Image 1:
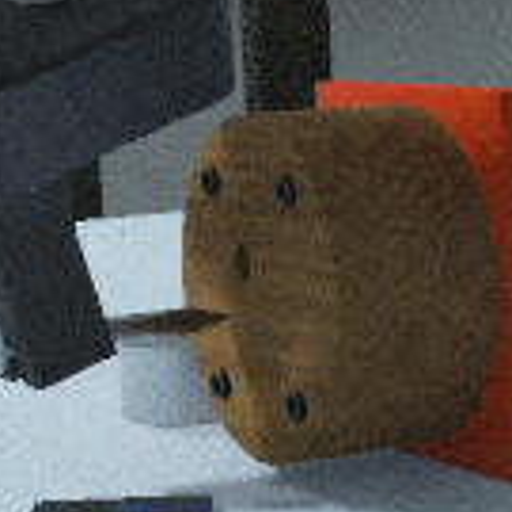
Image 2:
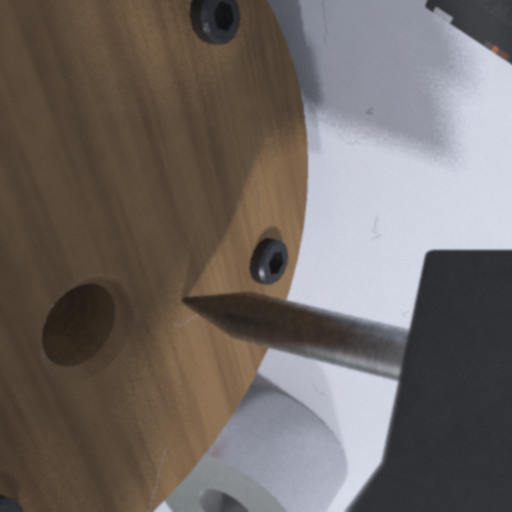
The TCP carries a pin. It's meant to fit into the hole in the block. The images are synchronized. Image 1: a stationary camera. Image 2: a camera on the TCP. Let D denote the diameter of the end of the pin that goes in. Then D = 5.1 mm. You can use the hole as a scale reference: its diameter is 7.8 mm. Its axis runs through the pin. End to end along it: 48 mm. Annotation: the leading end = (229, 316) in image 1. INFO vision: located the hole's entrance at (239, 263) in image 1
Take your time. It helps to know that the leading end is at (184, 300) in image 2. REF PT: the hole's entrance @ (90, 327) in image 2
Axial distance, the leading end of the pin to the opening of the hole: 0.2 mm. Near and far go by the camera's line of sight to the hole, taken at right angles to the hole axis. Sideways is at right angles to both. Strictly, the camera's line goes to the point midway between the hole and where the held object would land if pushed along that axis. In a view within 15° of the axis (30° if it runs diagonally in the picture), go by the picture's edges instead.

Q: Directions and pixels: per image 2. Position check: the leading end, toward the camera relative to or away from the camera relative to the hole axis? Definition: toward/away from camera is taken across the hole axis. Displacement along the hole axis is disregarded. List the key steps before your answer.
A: Image 2: leading end at (184, 300), hole at (90, 327)
Image 1: leading end at (229, 316), hole at (239, 263)
Let g be the gap along the axis, d the offset away from image 2's camera, and s the offset downward in image 2
s ≈ -4.7 mm
In image 2 it looks 7.3 mm out along the axis: 0.73 g + 0.69 d + 0.03 s = 7.3
In image 1 it looks 9.8 mm across the axis (down is positive): 0.55 d - 0.84 s = 9.8
Solving: g = 0.1 mm, d = 10.6 mm
So: away

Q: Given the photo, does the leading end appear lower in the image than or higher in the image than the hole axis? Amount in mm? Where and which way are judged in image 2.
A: higher, 4.7 mm

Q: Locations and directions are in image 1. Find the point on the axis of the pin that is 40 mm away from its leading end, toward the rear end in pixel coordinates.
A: (34, 339)

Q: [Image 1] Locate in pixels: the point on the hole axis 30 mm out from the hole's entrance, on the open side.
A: (92, 279)

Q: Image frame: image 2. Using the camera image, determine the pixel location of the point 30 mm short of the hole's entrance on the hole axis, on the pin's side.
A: (381, 407)

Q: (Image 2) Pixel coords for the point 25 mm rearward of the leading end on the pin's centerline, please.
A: (391, 352)

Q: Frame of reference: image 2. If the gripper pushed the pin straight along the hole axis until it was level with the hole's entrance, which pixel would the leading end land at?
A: (182, 300)

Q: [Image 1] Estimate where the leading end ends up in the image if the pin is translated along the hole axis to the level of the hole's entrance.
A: (230, 316)

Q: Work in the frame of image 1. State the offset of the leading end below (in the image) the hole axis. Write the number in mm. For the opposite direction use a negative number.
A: 9.7

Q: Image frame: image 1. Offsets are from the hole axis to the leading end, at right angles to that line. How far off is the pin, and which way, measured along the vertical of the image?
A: 9.7 mm toward the bottom
